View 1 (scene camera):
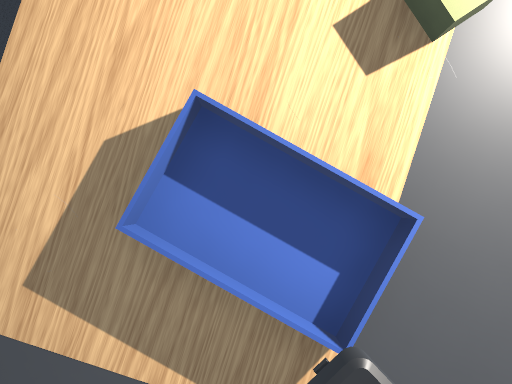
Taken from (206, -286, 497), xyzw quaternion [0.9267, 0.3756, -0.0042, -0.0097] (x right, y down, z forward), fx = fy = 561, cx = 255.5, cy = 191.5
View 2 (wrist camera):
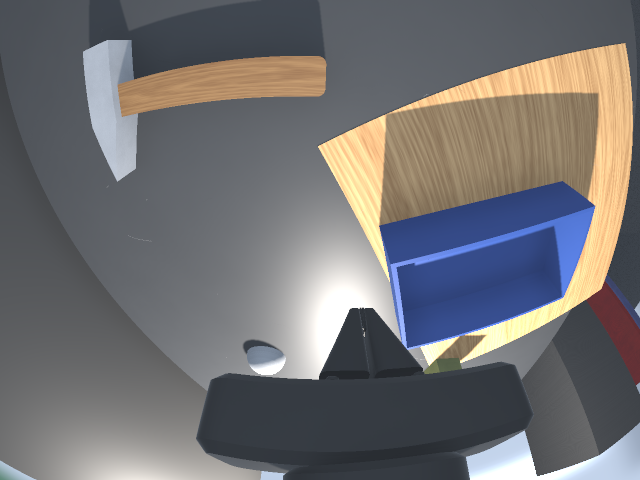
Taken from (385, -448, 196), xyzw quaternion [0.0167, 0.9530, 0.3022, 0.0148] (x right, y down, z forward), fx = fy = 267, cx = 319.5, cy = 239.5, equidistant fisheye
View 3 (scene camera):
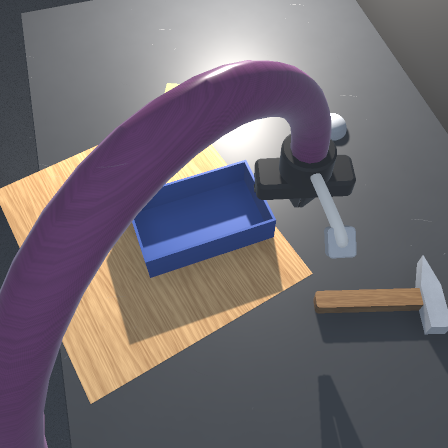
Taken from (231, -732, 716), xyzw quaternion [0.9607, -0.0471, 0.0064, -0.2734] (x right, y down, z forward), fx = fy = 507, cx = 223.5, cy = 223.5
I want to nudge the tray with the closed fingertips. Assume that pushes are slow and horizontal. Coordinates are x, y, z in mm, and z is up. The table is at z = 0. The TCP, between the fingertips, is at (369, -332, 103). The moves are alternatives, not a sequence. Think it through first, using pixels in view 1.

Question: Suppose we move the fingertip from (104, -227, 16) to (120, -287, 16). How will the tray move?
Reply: Center of mass: (268, 221)
Path: (218, 72) to (183, 134)
Looking along the push, its line passes 101 mm right of the center of mass.
Pushing on the right turns it counterclockwise.
Answer: It slides, and turns counterclockwise by about 20° (seen from above).

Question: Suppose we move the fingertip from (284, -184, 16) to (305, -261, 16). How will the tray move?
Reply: Center of mass: (268, 221)
Path: (404, 181) to (359, 263)
Looking along the push, its line passes 85 mm left of the center of mass.
Pushing on the left turns it clockwise.
Answer: It slides, and turns clockwise by about 25° (seen from above).
